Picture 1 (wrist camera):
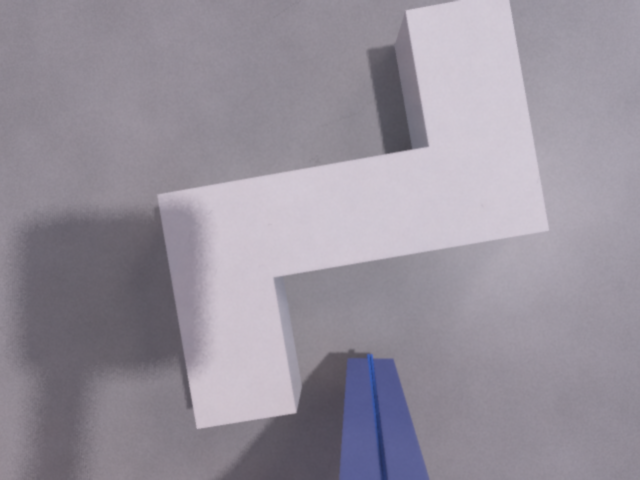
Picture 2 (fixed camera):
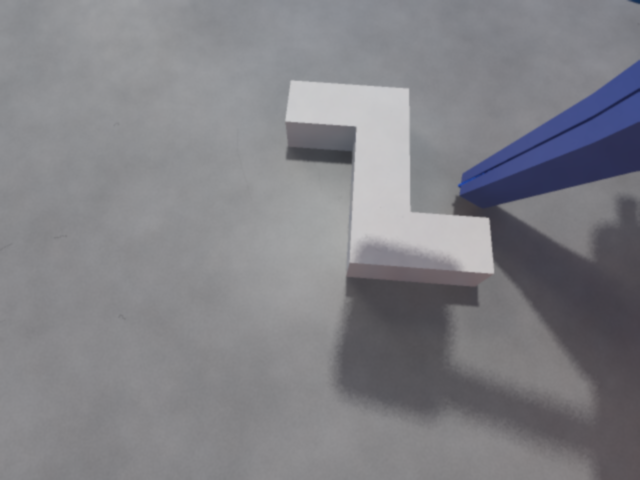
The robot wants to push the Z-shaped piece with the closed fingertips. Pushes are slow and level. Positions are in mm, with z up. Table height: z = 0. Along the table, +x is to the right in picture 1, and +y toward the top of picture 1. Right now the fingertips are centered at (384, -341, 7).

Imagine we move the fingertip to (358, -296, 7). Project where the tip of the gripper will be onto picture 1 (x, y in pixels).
(276, 214)

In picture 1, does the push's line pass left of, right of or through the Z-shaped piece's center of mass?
Left of it

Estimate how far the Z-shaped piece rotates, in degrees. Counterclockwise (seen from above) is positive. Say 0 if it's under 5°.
-21

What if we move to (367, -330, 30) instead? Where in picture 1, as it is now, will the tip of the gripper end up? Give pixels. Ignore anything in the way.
(302, 356)
